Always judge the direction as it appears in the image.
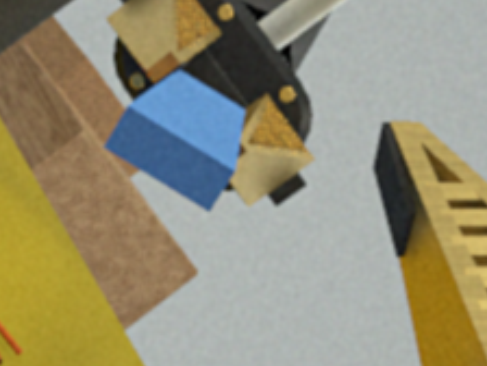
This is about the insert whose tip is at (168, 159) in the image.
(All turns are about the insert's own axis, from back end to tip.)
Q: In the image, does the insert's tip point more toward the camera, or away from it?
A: toward
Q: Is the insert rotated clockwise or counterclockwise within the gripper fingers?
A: counterclockwise
